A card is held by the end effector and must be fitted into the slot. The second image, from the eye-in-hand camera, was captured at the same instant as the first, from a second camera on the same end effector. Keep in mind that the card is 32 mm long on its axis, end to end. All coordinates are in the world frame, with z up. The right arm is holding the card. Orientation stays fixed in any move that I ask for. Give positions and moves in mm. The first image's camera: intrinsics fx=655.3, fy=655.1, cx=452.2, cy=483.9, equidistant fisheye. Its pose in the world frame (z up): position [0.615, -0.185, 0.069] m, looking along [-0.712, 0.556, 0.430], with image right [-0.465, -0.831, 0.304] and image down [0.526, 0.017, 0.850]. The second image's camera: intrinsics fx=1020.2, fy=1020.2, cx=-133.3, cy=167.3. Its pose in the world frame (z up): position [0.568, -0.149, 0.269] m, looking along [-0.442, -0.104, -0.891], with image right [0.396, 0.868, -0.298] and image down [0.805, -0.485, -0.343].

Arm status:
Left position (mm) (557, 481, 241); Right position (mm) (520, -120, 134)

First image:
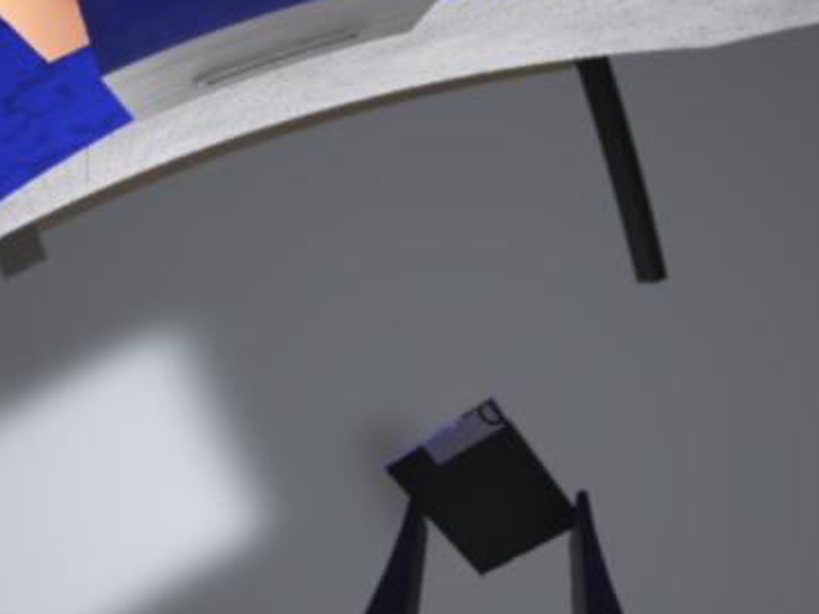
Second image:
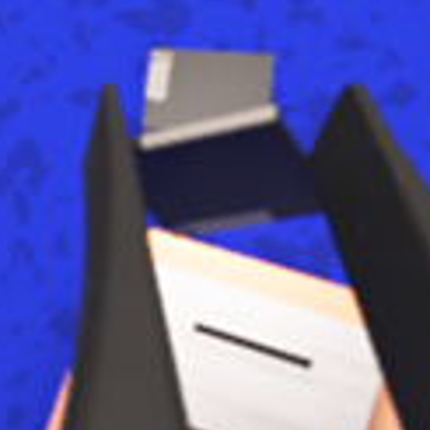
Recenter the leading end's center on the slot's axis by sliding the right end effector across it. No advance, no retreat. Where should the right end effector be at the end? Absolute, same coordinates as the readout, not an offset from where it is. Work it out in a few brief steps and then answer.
Now at (520, -120, 134)
Move by (6, -1, 0)
x: 520 + 6 = 526
y: -120 - 1 = -121
z: 134 + 0 = 134
=> (526, -121, 134)

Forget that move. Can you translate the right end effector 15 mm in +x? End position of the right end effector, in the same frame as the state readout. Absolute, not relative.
(535, -120, 134)
